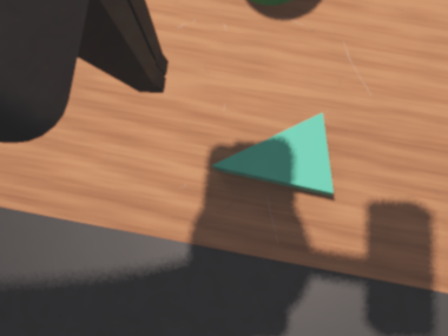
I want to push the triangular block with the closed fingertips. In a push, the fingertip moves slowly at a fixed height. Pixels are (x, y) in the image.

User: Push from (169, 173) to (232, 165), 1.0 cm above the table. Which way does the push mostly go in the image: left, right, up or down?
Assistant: right

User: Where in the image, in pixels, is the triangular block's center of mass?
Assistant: (289, 159)

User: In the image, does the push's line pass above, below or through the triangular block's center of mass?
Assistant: Through it

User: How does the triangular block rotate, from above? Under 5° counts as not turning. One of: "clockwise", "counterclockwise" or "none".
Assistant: none
